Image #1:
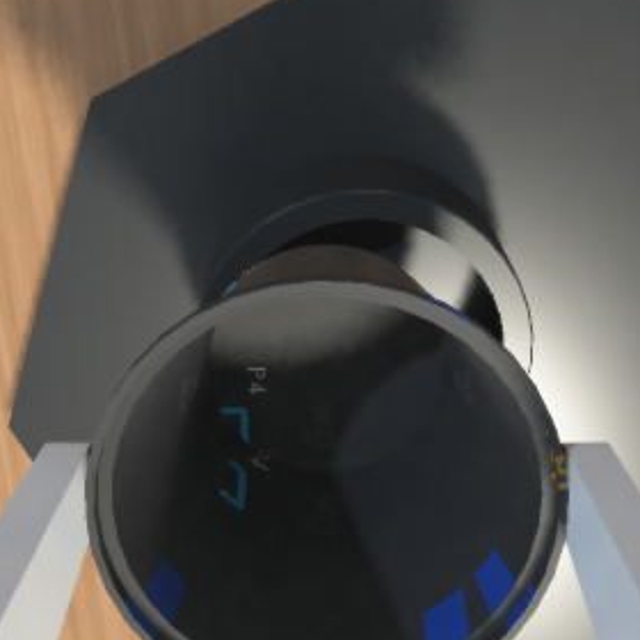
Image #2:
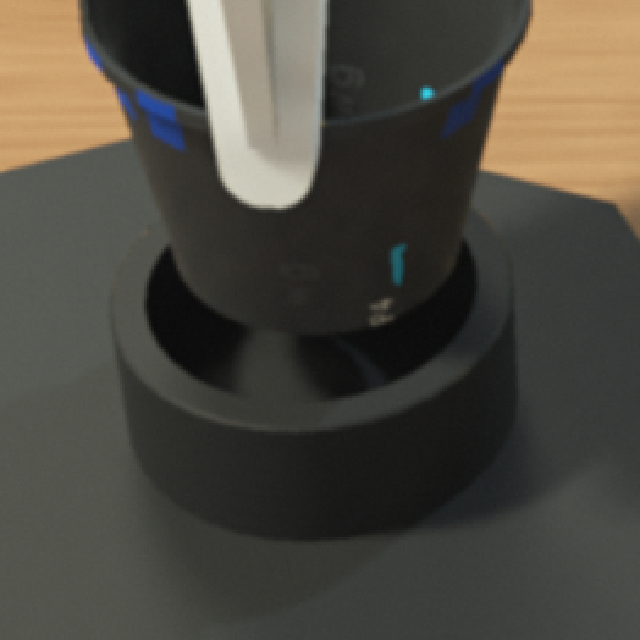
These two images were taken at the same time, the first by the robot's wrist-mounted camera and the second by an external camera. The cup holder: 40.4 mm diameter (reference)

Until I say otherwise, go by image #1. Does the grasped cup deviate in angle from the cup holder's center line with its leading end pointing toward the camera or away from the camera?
away

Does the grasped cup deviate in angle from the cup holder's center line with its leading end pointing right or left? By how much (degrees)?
1° right
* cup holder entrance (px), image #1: (364, 352)
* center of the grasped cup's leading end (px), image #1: (326, 361)
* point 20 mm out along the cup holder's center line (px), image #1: (373, 425)
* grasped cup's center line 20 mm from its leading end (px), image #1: (326, 431)
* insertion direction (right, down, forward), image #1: [-0.02, -0.25, 0.97]
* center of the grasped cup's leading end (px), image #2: (317, 239)
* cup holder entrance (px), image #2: (311, 286)
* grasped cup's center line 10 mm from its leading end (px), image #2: (314, 175)
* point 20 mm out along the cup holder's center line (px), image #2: (298, 158)
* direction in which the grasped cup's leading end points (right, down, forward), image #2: [0.00, 0.81, 0.59]
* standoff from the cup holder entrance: 3 mm
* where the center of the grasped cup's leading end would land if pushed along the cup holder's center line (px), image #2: (319, 256)
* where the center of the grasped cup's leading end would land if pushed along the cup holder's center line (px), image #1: (325, 352)
